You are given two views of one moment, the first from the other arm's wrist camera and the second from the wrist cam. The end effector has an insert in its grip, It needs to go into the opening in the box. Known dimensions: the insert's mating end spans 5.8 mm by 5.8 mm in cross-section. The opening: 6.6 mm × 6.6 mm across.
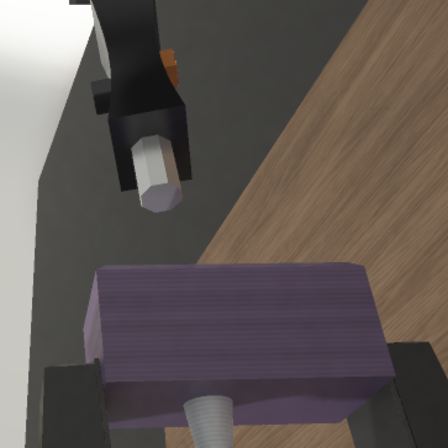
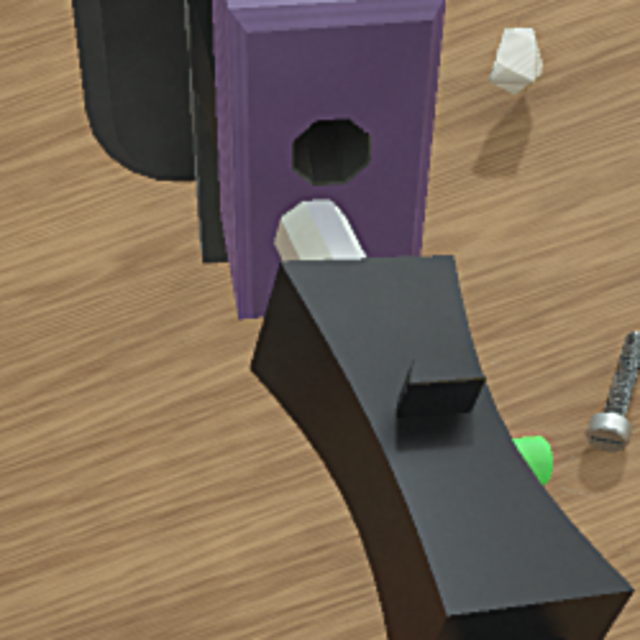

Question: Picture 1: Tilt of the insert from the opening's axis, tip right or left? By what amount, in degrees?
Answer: Right, 2°

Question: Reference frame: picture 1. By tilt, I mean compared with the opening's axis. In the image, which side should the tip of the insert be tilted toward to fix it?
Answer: Left

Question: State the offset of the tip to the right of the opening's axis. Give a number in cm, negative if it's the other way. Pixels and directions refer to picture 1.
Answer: -0.21

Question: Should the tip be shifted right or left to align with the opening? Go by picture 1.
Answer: Right

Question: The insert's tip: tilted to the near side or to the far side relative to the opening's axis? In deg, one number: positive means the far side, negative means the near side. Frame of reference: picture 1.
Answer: -11

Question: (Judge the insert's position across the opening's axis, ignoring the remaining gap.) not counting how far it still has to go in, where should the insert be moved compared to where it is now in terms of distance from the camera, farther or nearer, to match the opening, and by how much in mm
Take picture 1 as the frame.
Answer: farther, 4.5 mm

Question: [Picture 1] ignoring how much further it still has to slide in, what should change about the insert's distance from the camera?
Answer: make it farther

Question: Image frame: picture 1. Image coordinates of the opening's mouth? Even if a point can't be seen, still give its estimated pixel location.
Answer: (190, 289)

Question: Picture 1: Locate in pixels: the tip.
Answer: (161, 198)

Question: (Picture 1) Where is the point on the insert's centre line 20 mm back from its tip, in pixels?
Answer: (142, 107)

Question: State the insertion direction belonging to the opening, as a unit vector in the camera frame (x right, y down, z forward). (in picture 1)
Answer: [0.04, 0.86, -0.51]

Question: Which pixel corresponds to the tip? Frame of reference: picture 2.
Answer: (308, 227)

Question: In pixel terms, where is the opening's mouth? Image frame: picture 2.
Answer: (331, 153)

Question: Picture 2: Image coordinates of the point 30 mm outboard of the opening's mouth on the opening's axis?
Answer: (388, 411)

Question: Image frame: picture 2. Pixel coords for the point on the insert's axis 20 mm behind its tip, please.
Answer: (395, 405)

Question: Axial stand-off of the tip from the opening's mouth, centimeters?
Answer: 1.24 cm

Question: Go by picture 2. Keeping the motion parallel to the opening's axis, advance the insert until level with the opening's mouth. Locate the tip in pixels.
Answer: (288, 126)

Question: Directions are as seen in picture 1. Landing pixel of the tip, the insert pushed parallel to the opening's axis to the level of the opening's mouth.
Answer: (172, 276)

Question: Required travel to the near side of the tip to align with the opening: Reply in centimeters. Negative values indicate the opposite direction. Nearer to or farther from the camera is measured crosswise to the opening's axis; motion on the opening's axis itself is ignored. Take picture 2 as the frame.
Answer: -0.38

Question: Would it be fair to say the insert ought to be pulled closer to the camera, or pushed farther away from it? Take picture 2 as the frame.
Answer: pushed
